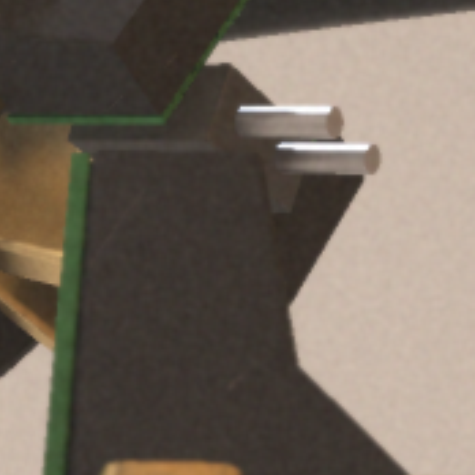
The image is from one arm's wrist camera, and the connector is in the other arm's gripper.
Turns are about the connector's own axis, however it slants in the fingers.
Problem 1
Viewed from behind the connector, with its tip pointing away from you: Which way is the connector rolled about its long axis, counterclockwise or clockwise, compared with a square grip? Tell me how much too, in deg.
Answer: 17 degrees clockwise

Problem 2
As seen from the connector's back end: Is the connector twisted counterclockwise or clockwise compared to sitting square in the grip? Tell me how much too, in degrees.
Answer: 17 degrees clockwise

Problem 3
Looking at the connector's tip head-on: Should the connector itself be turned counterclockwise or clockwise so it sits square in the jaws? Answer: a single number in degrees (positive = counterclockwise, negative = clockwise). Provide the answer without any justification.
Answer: -17

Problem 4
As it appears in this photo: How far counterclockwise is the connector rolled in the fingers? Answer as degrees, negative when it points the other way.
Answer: 17
